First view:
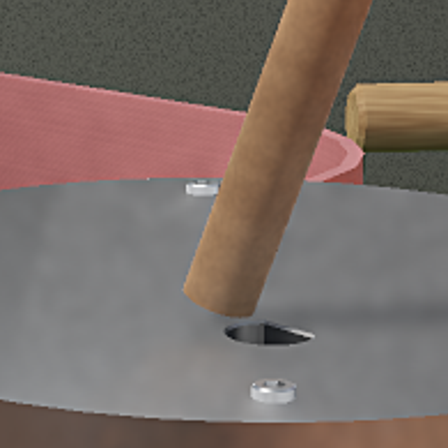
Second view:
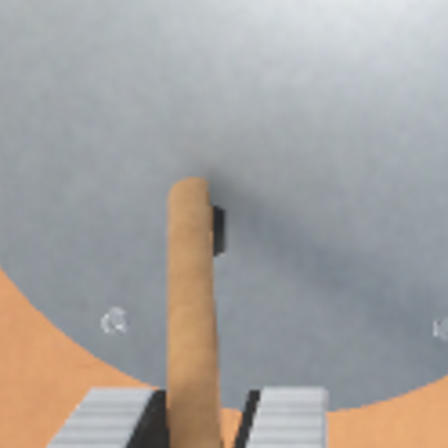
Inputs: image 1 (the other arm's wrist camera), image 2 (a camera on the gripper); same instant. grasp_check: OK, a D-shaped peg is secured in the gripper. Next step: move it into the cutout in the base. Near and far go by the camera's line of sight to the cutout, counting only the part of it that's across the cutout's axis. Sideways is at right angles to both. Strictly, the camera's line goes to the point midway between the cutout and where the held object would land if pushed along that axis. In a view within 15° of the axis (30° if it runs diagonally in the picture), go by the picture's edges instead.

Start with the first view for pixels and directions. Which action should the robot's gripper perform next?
Tilt the D-shaped peg's back end 17.7° to the left and 6.0° away from the viewer, pivoting on its leading end. Roll it 2.2° clockwise, as seen from its back end. Move the D-shaped peg 5.2 mm to the right and 3.5 mm toward the viewer. Then guide it straight in.
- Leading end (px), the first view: (218, 300)
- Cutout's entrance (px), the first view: (269, 332)
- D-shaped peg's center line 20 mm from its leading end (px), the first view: (286, 119)
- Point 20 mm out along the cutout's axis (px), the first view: (276, 134)
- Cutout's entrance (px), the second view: (206, 231)
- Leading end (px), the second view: (194, 198)
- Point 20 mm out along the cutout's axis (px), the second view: (186, 285)
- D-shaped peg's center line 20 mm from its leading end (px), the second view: (197, 286)
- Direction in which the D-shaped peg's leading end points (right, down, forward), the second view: [-0.17, -0.67, 0.73]
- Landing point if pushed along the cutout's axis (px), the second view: (196, 193)
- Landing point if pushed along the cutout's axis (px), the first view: (218, 321)
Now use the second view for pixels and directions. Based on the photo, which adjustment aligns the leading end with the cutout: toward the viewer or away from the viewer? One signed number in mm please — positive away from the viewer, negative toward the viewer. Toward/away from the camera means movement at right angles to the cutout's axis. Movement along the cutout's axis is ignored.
5.2
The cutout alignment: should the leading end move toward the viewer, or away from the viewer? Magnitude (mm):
5.2 mm away
